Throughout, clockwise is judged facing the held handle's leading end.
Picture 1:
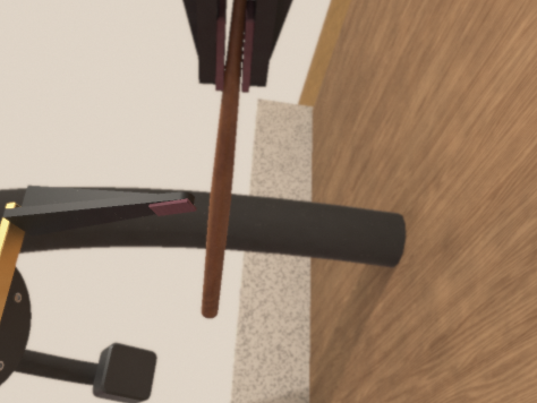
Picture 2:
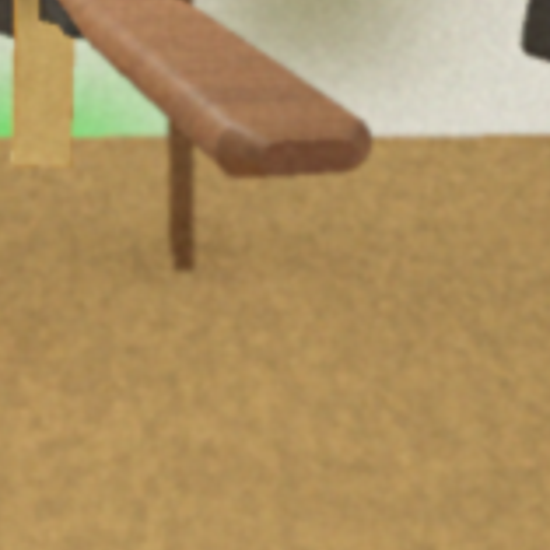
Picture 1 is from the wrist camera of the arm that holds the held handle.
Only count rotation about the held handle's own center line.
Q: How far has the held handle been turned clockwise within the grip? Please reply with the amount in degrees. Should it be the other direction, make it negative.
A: -2
